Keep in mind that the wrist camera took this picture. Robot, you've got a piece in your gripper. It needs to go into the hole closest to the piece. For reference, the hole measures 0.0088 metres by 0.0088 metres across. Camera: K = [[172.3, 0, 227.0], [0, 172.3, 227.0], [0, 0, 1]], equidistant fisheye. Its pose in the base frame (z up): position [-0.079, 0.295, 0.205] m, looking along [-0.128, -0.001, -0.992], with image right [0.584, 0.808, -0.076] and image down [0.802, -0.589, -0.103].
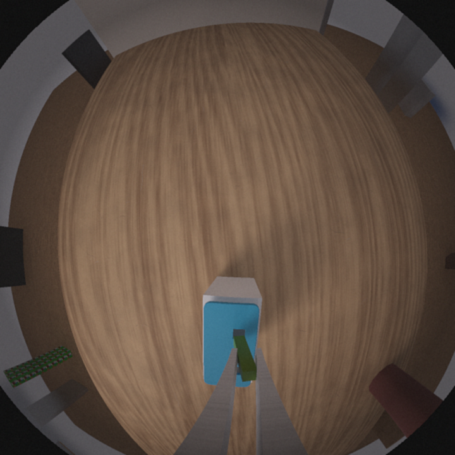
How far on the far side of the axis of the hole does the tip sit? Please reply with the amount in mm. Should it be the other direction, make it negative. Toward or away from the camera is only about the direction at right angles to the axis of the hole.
+2.6
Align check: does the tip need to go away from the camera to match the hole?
No
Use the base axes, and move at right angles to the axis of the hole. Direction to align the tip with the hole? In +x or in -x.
-x
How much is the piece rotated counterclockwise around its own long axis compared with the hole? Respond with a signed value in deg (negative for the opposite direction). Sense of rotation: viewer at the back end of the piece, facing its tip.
+4
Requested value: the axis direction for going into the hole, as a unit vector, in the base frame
[0.00, 0.00, -1.00]
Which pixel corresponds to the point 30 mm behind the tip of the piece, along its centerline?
(246, 365)
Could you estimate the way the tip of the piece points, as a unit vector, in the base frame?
[-0.09, -0.13, -0.99]
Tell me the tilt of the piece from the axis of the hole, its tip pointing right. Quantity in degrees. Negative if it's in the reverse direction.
-9
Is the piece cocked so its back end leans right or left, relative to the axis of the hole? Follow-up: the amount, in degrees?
Right, 9 degrees
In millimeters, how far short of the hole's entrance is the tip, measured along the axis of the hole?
4.5 mm
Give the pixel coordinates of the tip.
(238, 340)
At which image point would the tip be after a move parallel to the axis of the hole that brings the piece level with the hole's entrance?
(239, 337)
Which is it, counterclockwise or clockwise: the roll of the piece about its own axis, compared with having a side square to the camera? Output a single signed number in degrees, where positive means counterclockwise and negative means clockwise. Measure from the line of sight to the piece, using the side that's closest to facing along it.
-13
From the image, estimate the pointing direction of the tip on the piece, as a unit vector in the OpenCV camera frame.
[-0.08, 0.11, 0.99]
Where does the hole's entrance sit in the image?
(239, 334)
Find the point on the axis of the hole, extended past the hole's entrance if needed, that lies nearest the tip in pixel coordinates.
(238, 337)
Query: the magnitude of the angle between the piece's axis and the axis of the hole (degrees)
9 degrees
